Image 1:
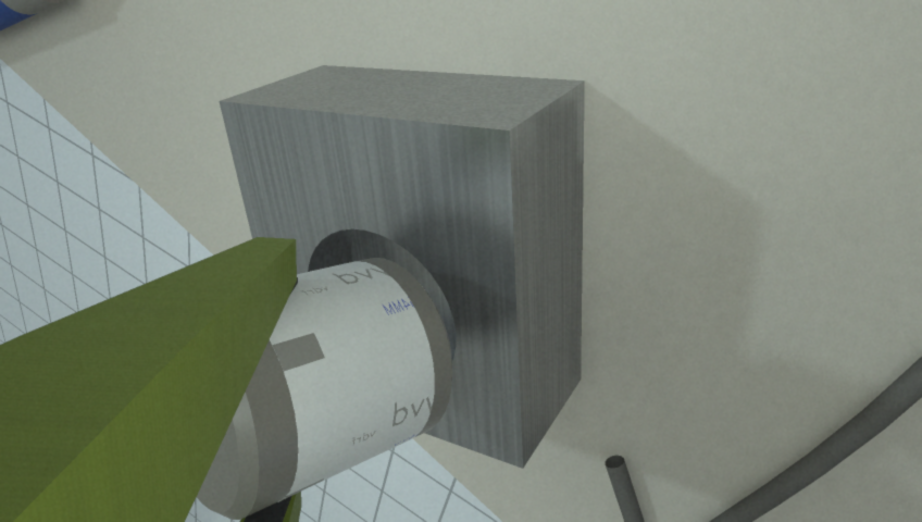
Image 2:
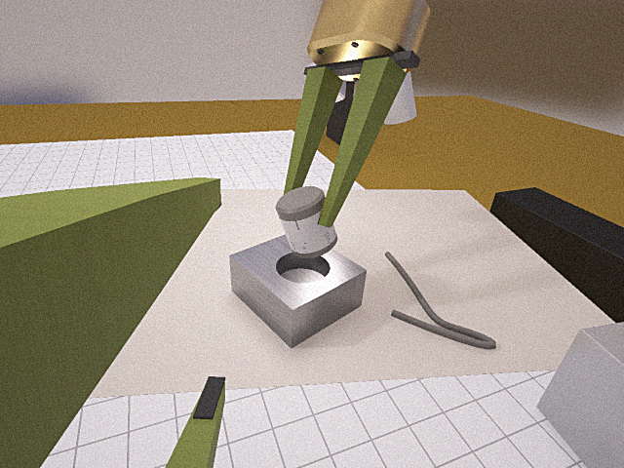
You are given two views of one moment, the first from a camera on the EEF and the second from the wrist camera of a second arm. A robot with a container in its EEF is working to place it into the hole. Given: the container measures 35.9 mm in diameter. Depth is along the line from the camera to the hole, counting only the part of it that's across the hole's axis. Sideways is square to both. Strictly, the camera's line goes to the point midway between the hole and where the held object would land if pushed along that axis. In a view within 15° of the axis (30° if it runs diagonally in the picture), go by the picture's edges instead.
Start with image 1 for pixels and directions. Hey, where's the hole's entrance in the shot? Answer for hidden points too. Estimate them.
(378, 312)

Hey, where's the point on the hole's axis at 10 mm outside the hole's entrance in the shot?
(350, 335)

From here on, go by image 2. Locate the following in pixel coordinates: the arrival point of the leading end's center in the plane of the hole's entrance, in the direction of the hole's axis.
(314, 258)

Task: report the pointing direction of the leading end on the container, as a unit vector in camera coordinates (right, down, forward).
[0.29, 0.82, 0.50]

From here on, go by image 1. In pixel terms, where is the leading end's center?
(397, 344)

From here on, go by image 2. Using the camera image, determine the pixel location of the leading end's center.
(315, 245)

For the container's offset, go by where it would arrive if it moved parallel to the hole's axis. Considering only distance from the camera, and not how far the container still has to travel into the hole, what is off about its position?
It is too far from the camera

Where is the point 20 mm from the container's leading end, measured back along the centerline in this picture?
(307, 223)

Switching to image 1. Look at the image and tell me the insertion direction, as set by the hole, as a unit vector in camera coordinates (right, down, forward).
[0.50, -0.44, 0.75]

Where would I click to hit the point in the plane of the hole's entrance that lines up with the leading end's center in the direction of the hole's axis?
(429, 314)

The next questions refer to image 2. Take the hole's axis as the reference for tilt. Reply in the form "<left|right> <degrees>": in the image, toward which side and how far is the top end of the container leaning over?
left 20

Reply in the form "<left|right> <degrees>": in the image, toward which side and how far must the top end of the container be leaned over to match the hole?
right 20

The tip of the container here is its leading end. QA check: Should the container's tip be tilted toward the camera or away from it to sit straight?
The tip should be tilted 2° toward the camera.

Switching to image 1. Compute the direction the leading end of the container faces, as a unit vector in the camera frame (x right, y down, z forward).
[0.72, -0.18, 0.67]

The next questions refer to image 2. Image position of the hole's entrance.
(303, 266)

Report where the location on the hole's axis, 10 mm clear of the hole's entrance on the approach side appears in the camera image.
(303, 255)
